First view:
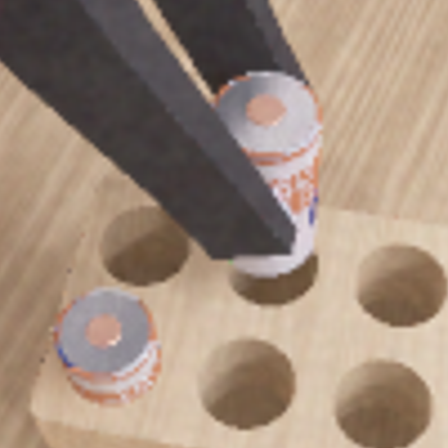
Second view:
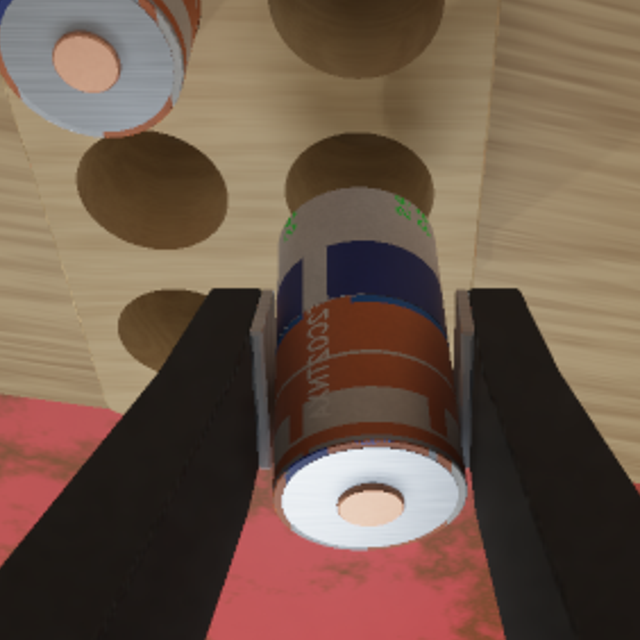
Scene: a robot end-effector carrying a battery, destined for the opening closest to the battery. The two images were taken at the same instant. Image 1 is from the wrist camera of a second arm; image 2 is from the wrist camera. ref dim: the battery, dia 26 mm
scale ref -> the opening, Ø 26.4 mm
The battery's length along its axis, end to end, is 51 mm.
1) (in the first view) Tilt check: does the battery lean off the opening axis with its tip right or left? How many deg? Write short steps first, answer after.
Tip at [265, 235]
50 mm back along its center line: [266, 112]
If it were straight, that would be at [262, 122]
The difference has a component of 4.1 px right
At about 4.35 px/mm, that's 4.1 / 4.35 = 0.9 mm
Its tail end leans asin(0.9 / 50) = 1° that way, so its tip points left
Final answer: Left, 1°
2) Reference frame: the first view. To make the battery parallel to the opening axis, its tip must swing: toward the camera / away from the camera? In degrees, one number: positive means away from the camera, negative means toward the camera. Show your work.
If it were straight, the battery would be seen about 31° from end-on
It's seen about 35° from end-on
Its tail end leans 35 - 31 = 4° away from the camera, so its tip points toward the camera
Final answer: +4
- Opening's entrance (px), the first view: [271, 264]
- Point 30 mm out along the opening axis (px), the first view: [269, 206]
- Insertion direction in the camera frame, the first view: [0.02, 0.49, 0.87]
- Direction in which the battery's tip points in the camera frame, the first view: [0.00, 0.54, 0.84]
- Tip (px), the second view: [357, 248]
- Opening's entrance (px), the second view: [359, 195]
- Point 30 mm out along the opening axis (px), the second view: [355, 316]
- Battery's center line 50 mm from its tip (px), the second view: [370, 501]
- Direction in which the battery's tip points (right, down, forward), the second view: [-0.06, -0.76, 0.65]
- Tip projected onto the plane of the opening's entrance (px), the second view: [359, 189]
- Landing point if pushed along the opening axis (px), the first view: [266, 264]
